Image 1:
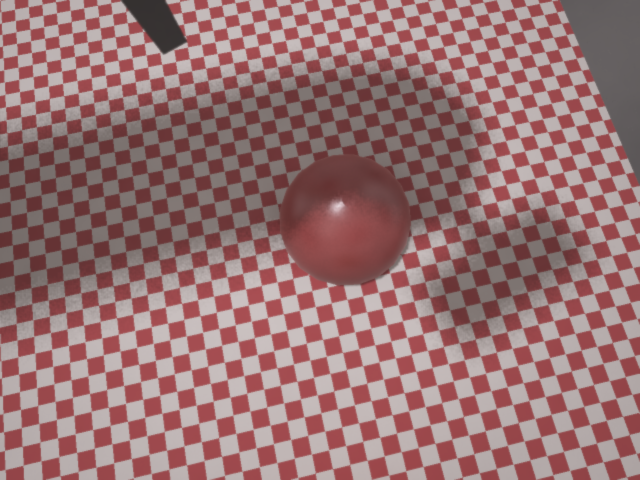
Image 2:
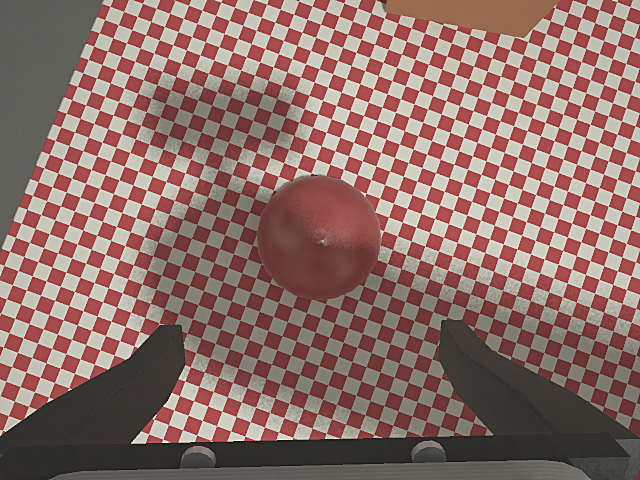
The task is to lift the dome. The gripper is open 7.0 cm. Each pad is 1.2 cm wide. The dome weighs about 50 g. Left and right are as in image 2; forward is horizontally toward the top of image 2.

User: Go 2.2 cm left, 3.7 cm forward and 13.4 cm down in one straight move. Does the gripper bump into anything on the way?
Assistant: Yes.
